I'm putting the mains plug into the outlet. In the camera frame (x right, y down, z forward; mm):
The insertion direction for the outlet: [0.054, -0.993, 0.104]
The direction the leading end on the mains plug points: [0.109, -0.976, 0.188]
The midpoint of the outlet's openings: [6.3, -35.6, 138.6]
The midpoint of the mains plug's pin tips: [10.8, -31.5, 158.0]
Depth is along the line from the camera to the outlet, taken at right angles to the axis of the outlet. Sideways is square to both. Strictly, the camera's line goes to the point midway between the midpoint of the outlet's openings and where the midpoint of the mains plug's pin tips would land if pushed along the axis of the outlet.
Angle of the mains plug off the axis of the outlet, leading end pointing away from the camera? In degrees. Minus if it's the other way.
5

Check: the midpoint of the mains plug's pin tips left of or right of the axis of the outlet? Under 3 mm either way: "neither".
right

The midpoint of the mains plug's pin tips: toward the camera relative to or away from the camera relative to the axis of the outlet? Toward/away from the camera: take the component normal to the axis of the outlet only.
away

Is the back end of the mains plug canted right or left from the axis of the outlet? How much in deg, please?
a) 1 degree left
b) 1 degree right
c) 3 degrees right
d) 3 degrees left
d
